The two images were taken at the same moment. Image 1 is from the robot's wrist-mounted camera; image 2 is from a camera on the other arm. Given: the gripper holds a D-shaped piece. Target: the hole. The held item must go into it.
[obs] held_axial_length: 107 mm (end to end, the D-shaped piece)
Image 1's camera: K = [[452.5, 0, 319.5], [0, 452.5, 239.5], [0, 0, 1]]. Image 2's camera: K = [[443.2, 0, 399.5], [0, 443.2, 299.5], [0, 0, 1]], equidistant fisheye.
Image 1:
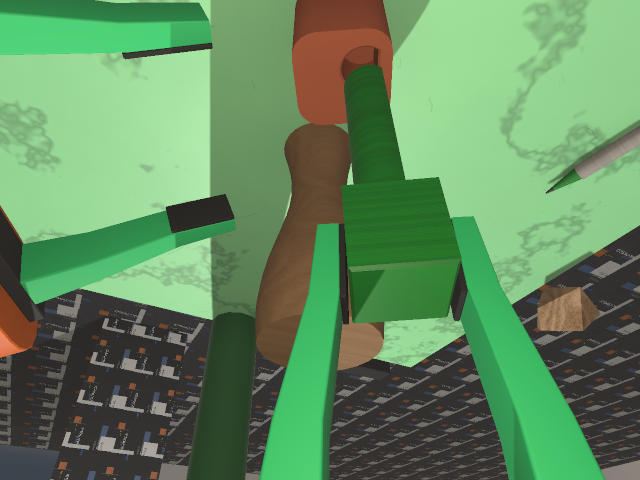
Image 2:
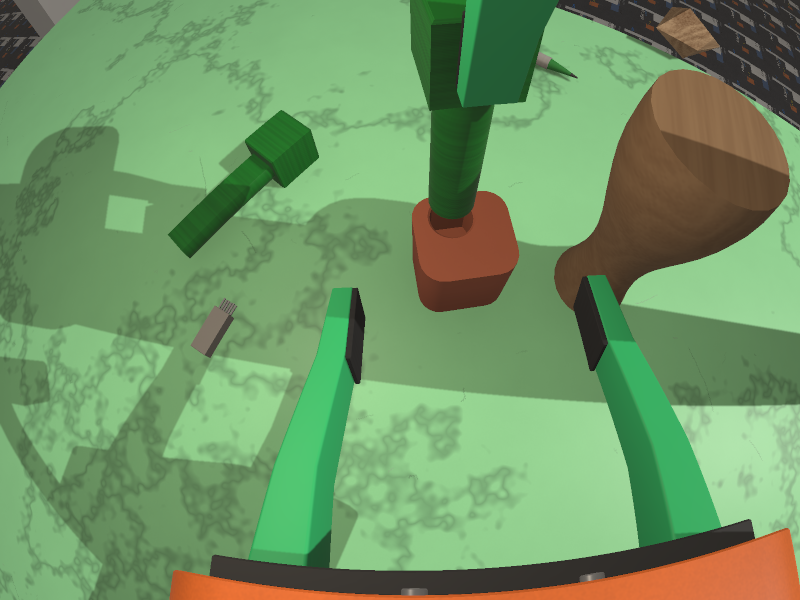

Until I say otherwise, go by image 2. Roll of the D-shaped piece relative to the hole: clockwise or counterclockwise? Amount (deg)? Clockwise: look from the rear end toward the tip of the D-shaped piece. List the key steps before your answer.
Across its tip, its midline runs from [428, 202] to [473, 196]
Matched to the hole, that would run from [428, 202] to [474, 196]
So it's rolled about 1° counterclockwise
So: counterclockwise, 1 degree
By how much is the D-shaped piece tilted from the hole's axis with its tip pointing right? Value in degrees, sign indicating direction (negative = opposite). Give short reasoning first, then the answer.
Tip at [451, 199]
50 mm back along its center line: [460, 124]
If it were straight, that would be at [461, 127]
The difference has a component of 1.0 px left
At about 2.84 px/mm, that's 1.0 / 2.84 = 0.4 mm
Its rear end leans asin(0.4 / 50) = 0° that way
So: 0
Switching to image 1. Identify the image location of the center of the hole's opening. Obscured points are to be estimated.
[364, 70]
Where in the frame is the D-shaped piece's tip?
[367, 87]
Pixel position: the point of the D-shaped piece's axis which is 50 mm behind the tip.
[380, 163]
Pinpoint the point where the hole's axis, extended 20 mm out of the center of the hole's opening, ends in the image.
[367, 94]
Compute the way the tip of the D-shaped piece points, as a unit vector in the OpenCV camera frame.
[-0.02, -0.77, 0.64]
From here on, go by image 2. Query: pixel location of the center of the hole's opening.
[451, 216]
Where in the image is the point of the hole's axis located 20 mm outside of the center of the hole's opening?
[454, 195]
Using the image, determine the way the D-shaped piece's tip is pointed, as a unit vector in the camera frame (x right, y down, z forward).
[0.04, 0.33, 0.94]
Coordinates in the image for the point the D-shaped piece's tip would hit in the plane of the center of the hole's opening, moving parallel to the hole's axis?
[449, 216]
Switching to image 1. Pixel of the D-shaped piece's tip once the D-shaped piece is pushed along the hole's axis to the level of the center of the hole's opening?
[365, 67]
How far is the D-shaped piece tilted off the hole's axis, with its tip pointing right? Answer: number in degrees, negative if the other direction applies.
-1
